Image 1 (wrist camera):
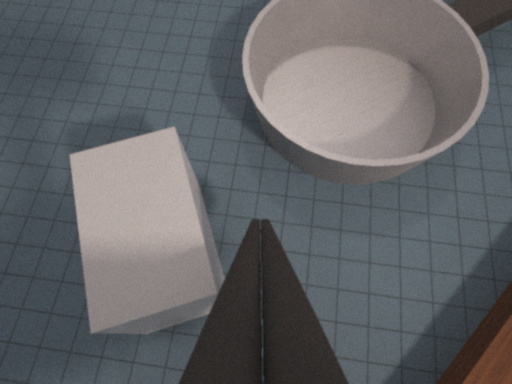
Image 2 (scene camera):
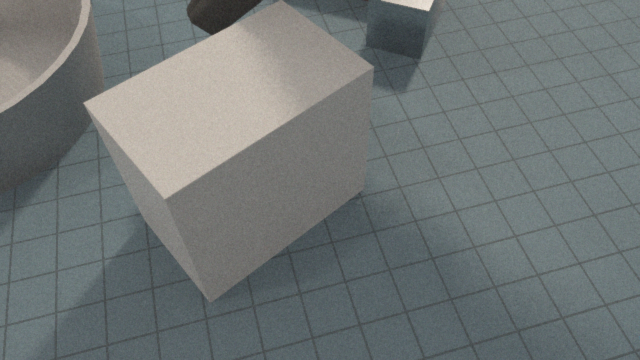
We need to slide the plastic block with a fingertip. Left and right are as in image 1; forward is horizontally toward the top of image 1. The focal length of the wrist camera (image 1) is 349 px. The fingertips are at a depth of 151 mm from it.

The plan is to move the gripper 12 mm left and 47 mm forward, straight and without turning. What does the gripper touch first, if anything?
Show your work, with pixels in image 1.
Path of the gripper's tip: [260, 230] to [234, 136]
Height above the table: 52 mm to 52 mm
Nothing is in the way.
Answer: Nothing
